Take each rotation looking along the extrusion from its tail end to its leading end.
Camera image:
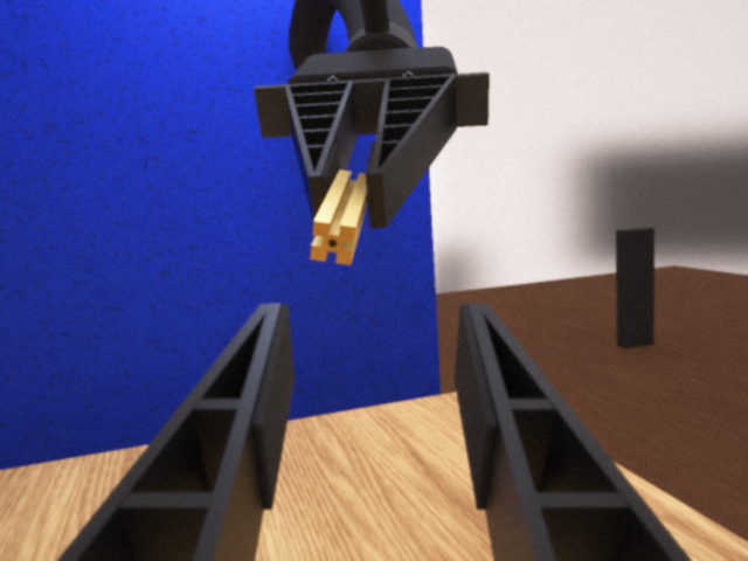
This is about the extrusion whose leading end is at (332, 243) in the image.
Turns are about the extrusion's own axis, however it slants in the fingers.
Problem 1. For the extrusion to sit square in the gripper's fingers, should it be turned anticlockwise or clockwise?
Clockwise
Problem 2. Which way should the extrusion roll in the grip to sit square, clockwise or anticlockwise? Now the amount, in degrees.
Clockwise, 11.5 degrees
